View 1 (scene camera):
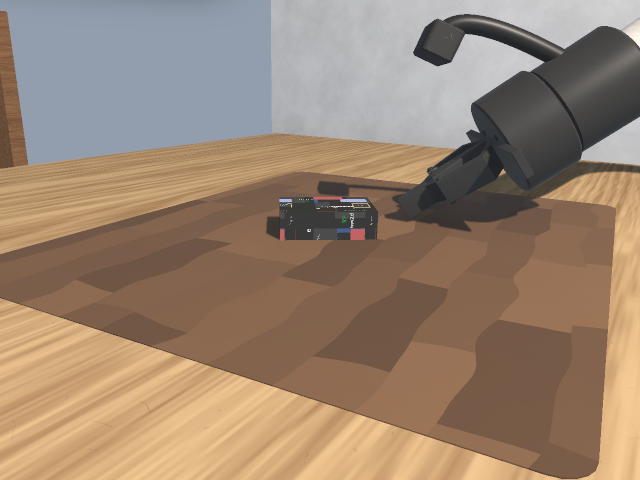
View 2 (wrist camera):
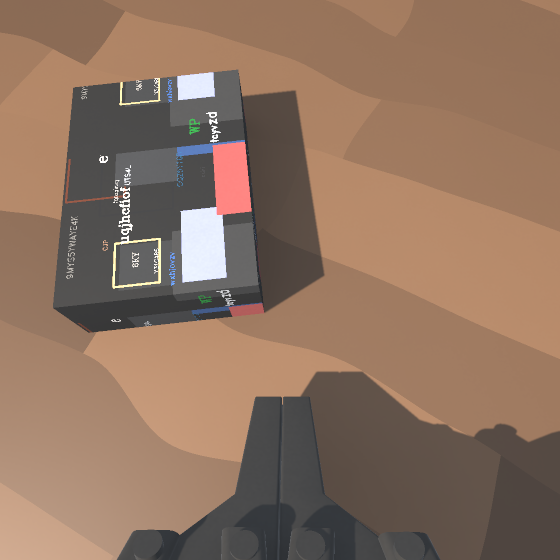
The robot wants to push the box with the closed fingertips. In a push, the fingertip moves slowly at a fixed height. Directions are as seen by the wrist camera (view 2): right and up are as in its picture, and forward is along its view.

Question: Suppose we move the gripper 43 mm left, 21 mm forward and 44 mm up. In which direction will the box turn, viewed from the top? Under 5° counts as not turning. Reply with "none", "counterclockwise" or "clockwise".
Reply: clockwise
